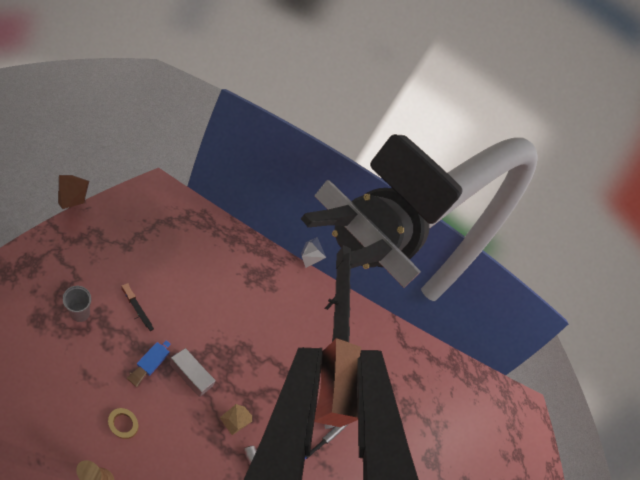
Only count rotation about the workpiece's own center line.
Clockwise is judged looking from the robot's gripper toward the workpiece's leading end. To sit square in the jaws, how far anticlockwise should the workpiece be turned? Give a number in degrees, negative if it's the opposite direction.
29
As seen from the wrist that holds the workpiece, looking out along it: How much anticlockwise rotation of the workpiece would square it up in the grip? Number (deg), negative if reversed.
29
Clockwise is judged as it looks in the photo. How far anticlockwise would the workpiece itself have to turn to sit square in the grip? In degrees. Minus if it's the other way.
29
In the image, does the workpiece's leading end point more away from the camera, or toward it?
away
